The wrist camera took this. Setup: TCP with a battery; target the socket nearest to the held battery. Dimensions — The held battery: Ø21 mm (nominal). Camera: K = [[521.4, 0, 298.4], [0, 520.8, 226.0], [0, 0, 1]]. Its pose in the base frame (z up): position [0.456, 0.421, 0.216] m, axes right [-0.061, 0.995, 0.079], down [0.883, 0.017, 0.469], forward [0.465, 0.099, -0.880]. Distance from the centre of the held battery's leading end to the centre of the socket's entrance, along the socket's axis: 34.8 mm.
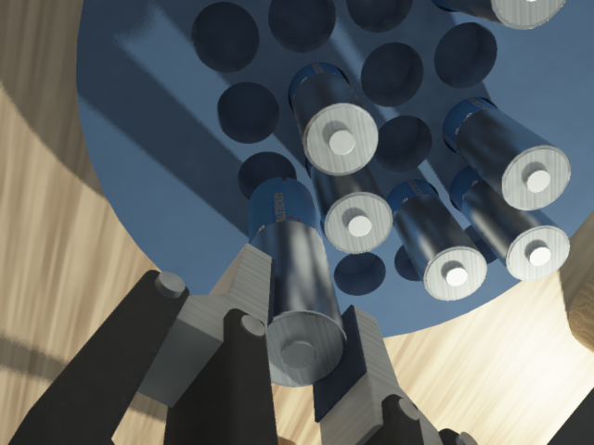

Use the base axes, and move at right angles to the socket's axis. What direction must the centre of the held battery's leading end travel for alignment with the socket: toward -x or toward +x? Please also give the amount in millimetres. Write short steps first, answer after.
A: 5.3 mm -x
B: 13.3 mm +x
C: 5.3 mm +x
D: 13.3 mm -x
Move to the right ≈ -4.1 mm, along [-0.12, 0.99, 0.00]
Move further from the camera ≈ 4.9 mm, along [0.99, 0.12, 0.00]
x: -4.1 × -0.12 + 4.9 × 0.99 = 5.3 mm
=> C
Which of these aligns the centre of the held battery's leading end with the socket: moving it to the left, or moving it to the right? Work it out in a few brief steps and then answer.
Tip at (281, 206), socket at (267, 179)
Gap along the axis ≈ 34.8 mm
Pushed straight in, it lands at (276, 166)
Its miss has a component of 10.5 px to the right
Scale that way ≈ 2.58 px/mm
Offset = 10.5 / 2.58 = 4.1 mm
=> left
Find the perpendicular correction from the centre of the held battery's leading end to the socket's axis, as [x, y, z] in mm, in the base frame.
[5.3, -3.4, 0.0]
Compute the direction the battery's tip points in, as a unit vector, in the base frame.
[0.00, 0.00, -1.00]
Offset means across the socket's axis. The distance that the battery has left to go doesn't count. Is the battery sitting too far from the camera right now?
No
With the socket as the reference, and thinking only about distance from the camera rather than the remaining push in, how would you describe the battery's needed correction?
Further from the camera
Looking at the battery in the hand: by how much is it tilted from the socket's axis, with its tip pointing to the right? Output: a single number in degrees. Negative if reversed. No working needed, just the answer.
0
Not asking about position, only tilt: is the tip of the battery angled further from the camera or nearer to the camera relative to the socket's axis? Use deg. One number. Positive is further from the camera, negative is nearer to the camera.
0
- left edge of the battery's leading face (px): (249, 208)
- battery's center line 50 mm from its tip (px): (291, 295)
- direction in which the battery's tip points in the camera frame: [-0.08, -0.47, 0.88]
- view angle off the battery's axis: 26°
